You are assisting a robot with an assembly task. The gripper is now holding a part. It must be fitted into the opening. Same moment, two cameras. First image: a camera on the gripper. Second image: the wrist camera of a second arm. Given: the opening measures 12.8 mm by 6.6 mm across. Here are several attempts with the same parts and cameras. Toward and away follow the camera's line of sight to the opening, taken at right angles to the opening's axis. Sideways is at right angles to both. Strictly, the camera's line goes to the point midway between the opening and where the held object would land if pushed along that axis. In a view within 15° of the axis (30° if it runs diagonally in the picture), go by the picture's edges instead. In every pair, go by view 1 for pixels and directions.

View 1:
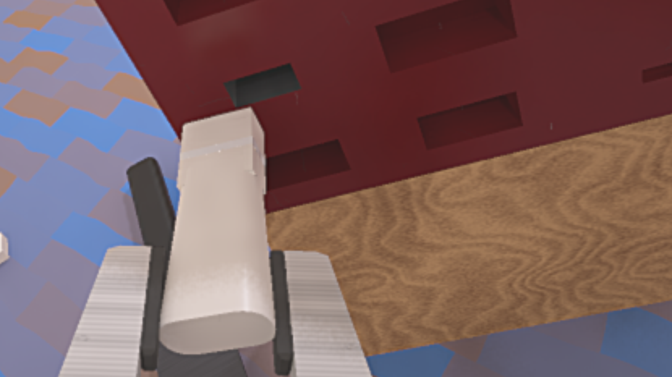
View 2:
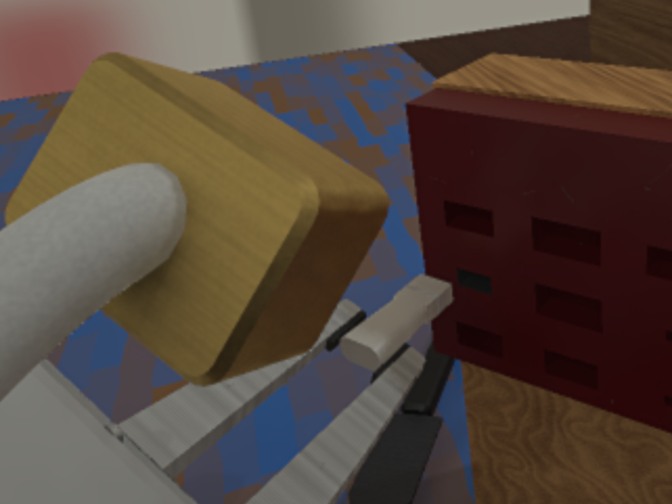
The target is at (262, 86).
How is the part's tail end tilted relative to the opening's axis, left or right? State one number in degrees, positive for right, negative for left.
-2
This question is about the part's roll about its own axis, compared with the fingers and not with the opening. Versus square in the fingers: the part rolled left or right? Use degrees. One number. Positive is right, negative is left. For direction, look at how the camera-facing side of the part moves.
-23
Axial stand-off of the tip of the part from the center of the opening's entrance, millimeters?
11 mm

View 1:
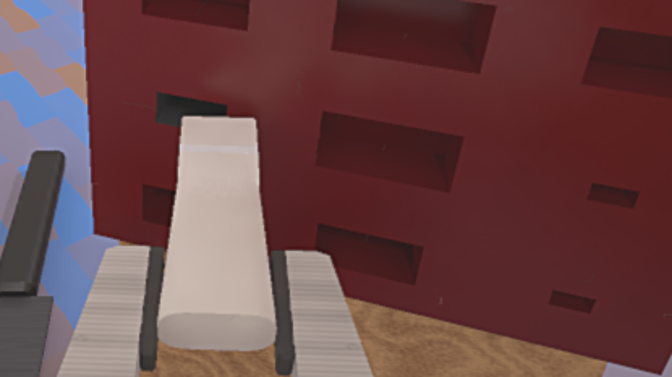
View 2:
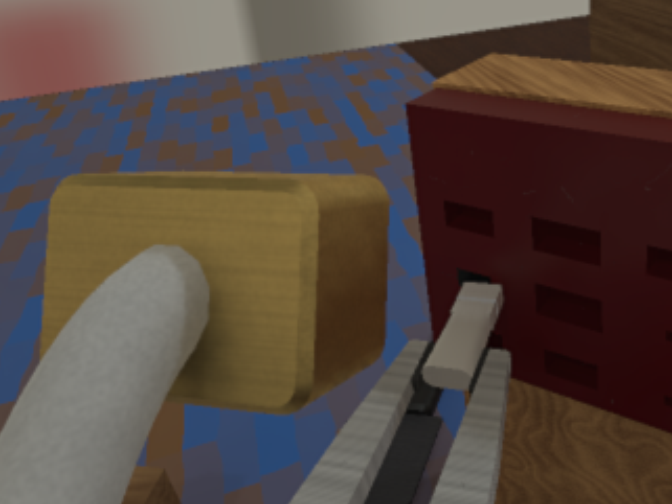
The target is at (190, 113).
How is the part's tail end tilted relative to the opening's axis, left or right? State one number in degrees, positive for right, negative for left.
+16
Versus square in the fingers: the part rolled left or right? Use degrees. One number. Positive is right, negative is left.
0
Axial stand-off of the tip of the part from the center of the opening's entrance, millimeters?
3 mm

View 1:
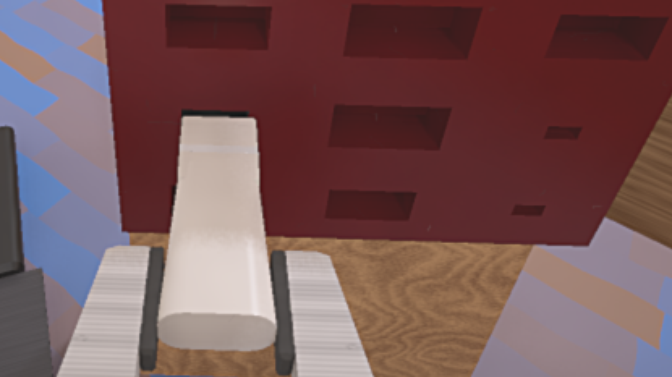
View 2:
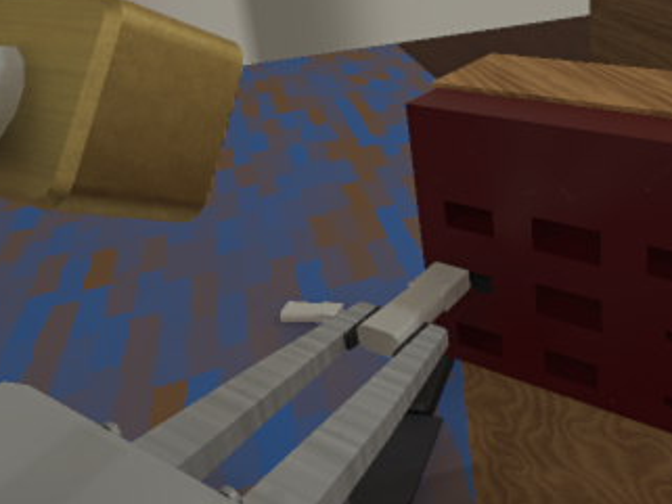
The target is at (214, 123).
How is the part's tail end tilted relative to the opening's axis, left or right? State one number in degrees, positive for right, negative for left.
0
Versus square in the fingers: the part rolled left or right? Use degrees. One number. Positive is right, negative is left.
0
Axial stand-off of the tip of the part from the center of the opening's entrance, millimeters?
11 mm

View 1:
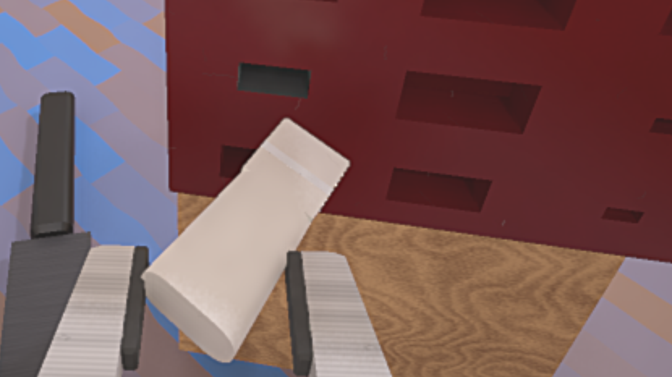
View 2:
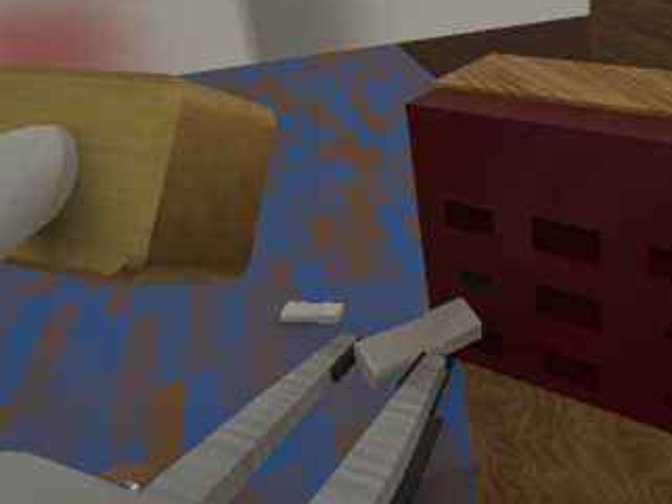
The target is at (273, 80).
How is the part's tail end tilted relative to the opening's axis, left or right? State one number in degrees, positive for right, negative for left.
-26
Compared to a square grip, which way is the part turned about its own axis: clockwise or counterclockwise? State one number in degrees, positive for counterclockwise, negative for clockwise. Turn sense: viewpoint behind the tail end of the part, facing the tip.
-13
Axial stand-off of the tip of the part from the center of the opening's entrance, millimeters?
13 mm

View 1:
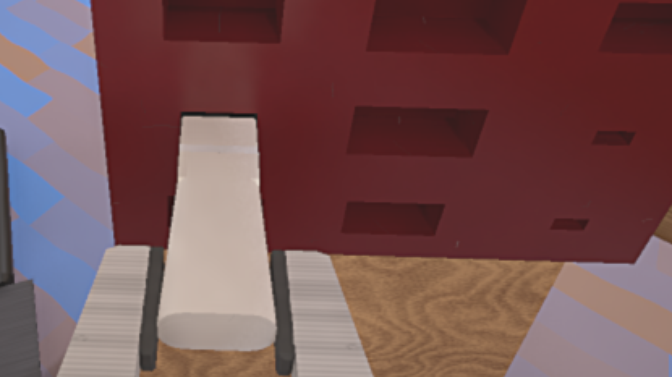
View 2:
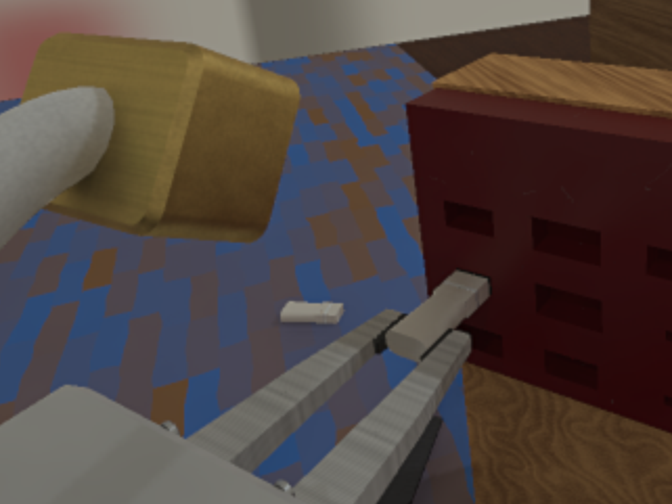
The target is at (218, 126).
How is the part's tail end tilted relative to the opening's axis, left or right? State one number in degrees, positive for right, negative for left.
0
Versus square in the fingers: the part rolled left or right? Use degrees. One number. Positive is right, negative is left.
0
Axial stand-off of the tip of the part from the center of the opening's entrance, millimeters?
1 mm
